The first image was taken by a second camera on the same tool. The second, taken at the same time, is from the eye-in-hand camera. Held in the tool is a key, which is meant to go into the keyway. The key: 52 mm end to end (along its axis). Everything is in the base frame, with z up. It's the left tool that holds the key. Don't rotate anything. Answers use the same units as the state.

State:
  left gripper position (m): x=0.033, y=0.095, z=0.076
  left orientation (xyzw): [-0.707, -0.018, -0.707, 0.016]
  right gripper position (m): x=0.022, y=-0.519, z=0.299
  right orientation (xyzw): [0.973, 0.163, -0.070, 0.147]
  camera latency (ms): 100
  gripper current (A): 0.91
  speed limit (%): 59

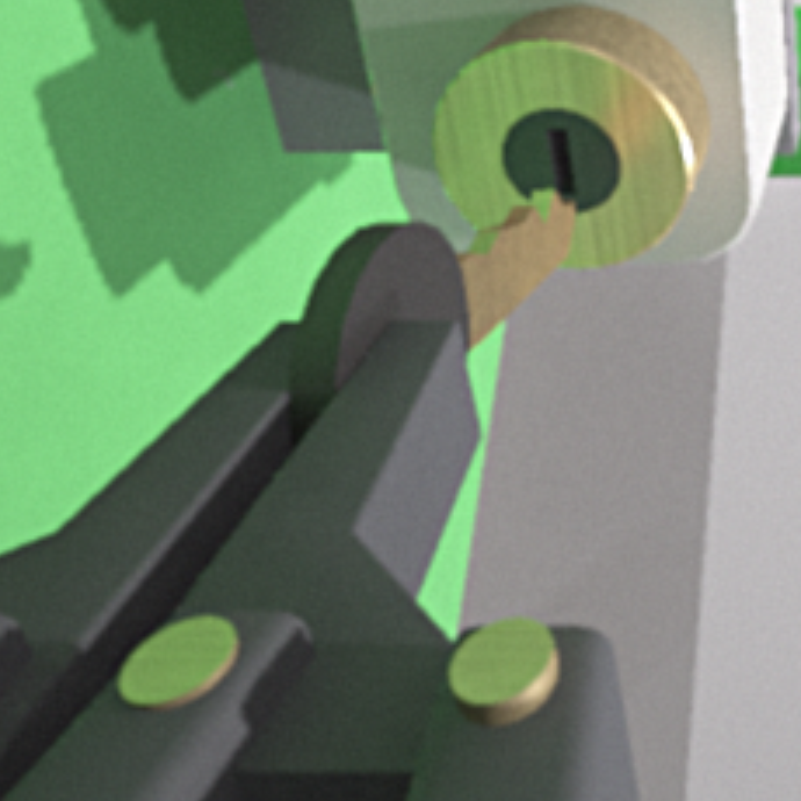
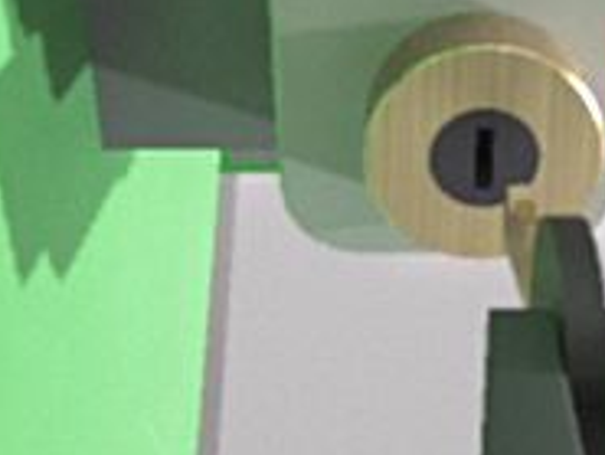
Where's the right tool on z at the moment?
0.299 m
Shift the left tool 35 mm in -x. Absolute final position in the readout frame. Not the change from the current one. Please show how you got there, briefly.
Now at x=0.033, y=0.095, z=0.076
Move by x=-0.035, y=0.000, z=0.000
x: 0.033 - 0.035 = -0.002
y: 0.095 + 0.000 = 0.095
z: 0.076 + 0.000 = 0.076
So: x=-0.002, y=0.095, z=0.076
